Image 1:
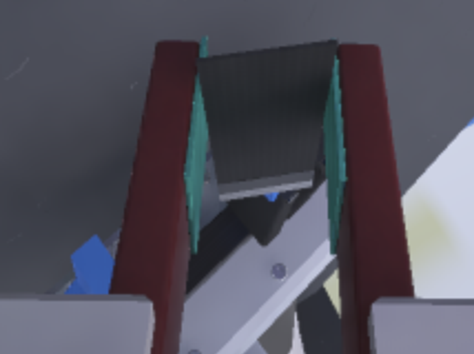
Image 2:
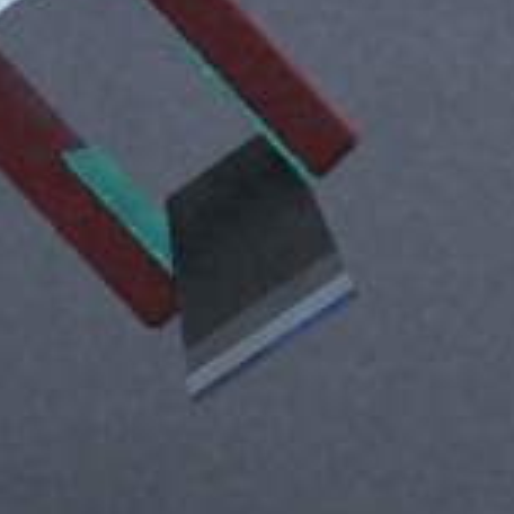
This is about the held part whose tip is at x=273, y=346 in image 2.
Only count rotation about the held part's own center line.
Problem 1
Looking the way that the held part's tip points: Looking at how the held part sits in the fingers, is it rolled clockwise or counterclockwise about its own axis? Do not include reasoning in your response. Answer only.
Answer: counterclockwise

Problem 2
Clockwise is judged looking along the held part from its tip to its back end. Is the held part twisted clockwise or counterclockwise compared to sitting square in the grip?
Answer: clockwise
